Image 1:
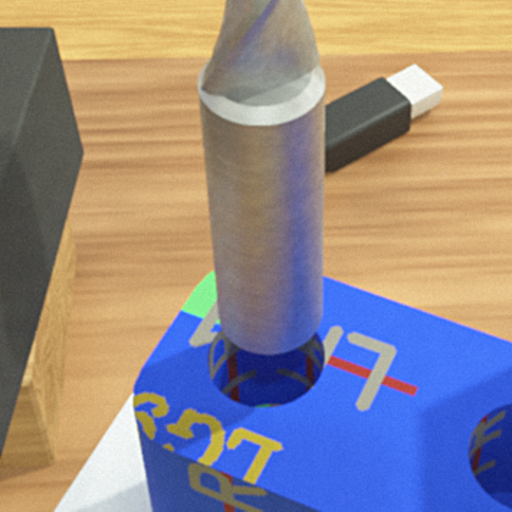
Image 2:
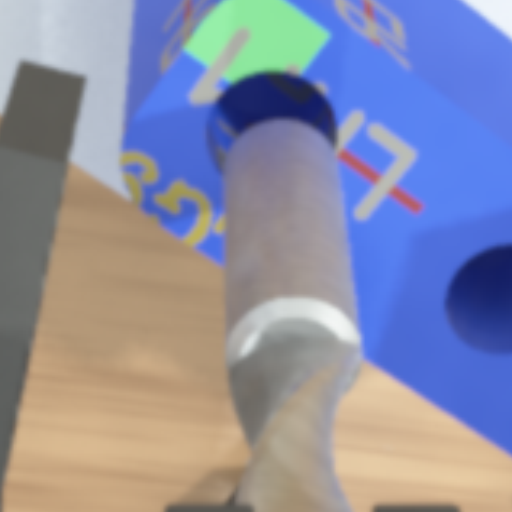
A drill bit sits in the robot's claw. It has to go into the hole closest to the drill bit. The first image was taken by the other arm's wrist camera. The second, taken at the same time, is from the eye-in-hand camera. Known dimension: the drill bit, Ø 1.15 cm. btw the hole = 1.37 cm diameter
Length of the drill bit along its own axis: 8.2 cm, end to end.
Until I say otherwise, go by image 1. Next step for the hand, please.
It's lined up and straight, so push it straight in.

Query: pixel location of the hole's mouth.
(266, 357)

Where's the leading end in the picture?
(271, 317)

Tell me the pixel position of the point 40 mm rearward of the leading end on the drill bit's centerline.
(260, 43)

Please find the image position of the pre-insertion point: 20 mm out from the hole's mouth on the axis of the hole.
(261, 245)

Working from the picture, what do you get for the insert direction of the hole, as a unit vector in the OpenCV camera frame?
[-0.05, 0.72, 0.69]

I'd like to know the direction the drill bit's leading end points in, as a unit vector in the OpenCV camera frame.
[-0.05, 0.72, 0.70]

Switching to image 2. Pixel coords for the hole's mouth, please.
(271, 134)

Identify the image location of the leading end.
(281, 170)

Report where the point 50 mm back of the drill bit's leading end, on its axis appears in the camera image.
(300, 456)

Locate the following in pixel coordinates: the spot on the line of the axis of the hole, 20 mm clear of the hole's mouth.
(277, 225)

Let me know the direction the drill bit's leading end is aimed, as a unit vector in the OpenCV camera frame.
[-0.05, -0.64, 0.76]

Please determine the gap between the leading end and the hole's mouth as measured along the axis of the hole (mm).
8 mm

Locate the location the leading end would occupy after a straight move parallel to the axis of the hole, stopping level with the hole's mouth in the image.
(278, 137)

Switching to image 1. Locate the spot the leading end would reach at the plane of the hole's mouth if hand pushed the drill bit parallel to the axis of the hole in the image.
(272, 357)

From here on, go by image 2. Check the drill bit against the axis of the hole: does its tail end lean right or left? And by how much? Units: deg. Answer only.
0 degrees
